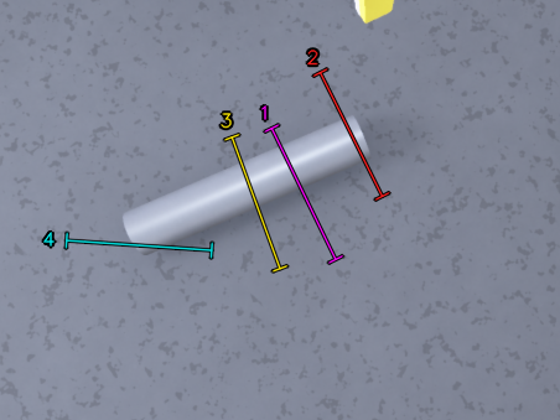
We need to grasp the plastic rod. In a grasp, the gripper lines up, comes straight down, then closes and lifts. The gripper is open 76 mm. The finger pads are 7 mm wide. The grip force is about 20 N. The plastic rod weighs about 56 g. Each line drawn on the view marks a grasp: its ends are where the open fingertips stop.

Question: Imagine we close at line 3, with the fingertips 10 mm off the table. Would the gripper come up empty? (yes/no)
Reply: no
